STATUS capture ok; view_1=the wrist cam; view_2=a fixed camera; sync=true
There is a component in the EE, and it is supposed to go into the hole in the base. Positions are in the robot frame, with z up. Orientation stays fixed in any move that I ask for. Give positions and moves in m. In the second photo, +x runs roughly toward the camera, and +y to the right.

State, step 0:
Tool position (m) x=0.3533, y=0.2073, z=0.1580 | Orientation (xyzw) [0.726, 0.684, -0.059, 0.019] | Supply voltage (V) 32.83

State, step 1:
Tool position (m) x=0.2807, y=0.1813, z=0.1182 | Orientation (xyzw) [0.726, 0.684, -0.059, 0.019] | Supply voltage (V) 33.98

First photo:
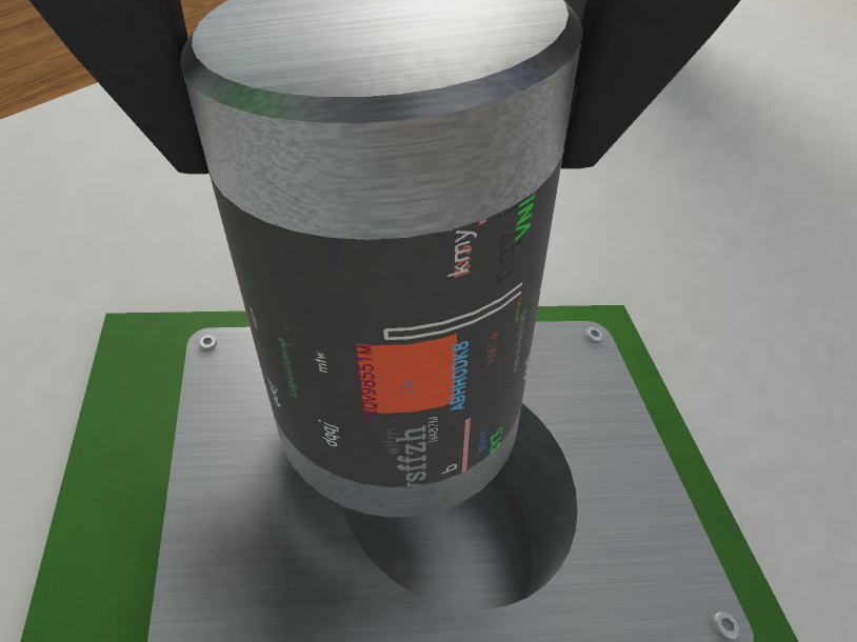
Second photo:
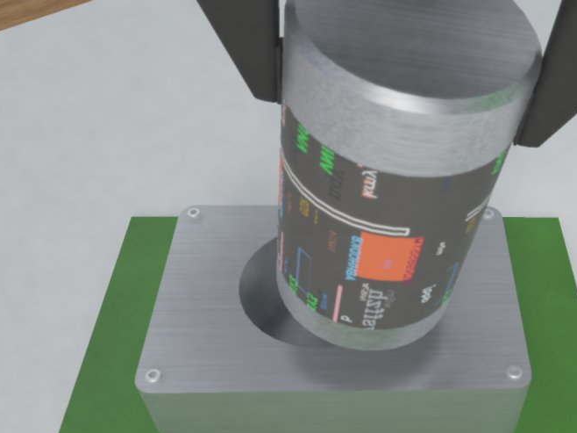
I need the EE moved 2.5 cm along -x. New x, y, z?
x=0.2557, y=0.1813, z=0.1182

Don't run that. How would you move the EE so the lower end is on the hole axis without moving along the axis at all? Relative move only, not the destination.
x=-0.0100, y=-0.0148, z=0.0000

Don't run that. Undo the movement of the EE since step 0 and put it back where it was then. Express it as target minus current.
x=0.0726, y=0.0260, z=0.0398
